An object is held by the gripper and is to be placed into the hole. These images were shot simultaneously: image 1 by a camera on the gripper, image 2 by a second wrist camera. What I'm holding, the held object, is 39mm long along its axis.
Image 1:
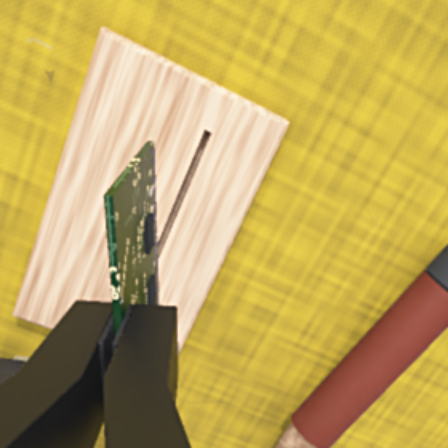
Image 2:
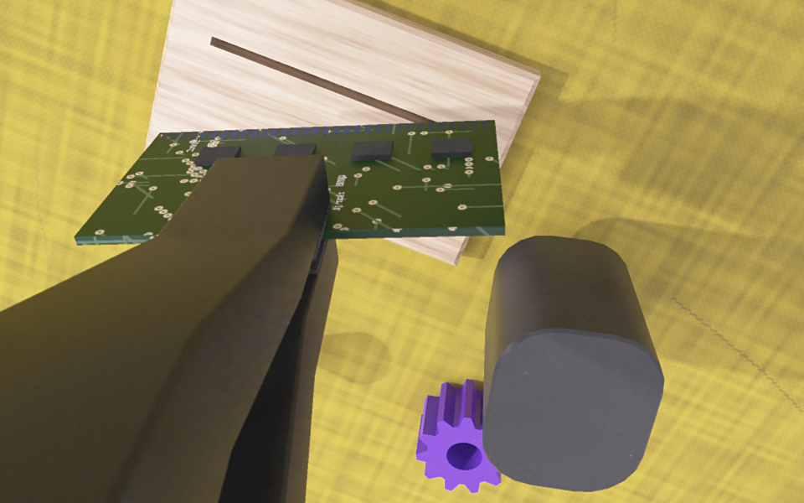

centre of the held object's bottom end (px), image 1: (155, 282)
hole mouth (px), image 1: (160, 244)
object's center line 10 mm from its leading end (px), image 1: (148, 301)
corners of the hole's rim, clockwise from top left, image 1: (203, 132), (210, 135), (125, 338), (118, 336)
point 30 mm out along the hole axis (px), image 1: (156, 286)
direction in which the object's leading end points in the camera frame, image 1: [0.07, -0.55, 0.83]
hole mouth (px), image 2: (349, 93)
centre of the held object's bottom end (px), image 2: (324, 129)
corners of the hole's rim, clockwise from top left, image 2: (214, 37), (483, 139), (480, 147), (212, 46)
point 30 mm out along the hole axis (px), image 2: (320, 132)
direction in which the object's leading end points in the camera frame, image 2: [0.07, -0.55, 0.83]
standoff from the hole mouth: 27.3 mm
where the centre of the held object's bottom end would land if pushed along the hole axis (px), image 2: (349, 94)
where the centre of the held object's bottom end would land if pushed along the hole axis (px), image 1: (160, 245)
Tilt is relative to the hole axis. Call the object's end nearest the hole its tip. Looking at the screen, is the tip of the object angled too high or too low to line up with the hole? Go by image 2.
Too high
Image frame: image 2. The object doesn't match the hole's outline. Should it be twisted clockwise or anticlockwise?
clockwise
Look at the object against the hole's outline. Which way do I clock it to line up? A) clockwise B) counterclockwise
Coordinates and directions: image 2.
A
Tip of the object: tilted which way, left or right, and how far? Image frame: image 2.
2.8° to the left
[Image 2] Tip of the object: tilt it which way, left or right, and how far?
2.8° to the right
